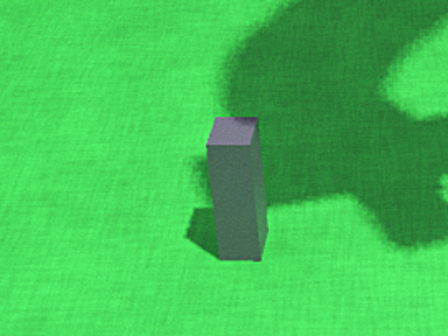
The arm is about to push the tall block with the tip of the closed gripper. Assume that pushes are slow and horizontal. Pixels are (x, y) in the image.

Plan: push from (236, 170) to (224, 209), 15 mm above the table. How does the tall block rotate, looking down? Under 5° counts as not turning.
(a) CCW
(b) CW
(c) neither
a
